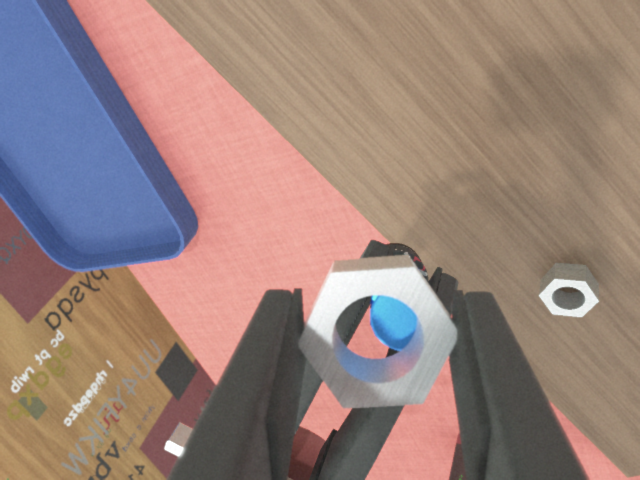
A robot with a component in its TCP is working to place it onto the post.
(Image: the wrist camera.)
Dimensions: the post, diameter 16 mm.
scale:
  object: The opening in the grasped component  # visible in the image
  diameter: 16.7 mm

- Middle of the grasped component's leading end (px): x=375, y=319
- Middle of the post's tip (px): x=405, y=317
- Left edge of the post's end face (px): x=372, y=316
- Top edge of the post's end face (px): x=405, y=285
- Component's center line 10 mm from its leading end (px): x=377, y=333
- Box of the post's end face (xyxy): [372, 285, 438, 349]

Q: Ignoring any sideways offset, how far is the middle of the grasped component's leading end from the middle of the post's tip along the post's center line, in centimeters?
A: Hard to tell from nearly end-on: probably 0.6 to 2.2 cm. A side view would help.
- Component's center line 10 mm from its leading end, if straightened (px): x=375, y=329
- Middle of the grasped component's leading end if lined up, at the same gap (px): x=407, y=328

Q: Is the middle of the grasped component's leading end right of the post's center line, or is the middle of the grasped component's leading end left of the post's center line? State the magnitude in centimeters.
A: 0.6 cm left

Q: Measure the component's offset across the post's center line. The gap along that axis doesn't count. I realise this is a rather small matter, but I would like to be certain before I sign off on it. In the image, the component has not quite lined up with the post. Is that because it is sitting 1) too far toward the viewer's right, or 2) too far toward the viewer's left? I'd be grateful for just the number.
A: 2

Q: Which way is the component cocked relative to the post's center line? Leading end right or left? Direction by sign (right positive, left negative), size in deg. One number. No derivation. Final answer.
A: -2

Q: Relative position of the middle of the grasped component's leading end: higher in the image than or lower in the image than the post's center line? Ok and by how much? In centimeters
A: 0.2 cm higher

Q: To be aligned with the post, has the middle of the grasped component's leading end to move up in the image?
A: No

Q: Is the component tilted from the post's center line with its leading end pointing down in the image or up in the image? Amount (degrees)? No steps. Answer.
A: 4° up
